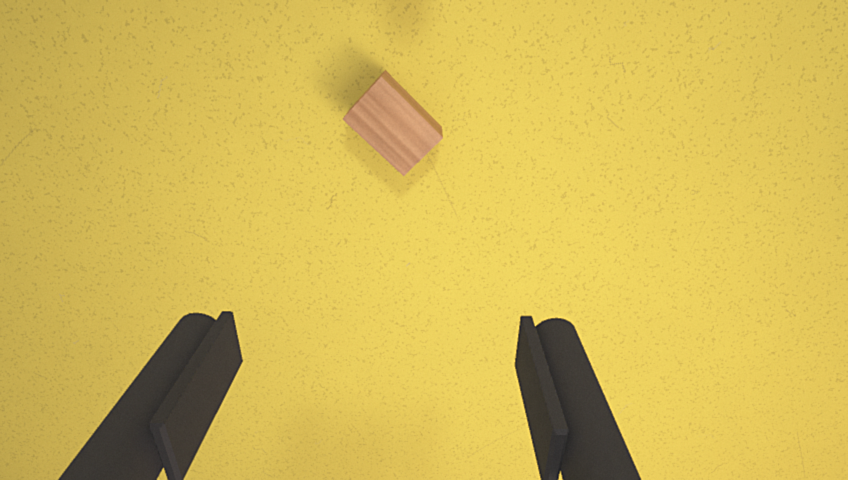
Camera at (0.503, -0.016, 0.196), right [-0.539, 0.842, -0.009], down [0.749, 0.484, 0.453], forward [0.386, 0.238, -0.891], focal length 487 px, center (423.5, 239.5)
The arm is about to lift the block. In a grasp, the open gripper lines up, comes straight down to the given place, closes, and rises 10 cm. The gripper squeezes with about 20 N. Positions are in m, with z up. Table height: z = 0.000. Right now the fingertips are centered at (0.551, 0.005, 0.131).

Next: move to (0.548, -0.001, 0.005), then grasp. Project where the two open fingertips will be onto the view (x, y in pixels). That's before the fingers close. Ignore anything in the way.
(339, 121) and (457, 123)

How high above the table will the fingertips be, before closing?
0.005 m

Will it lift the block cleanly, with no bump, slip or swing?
Yes
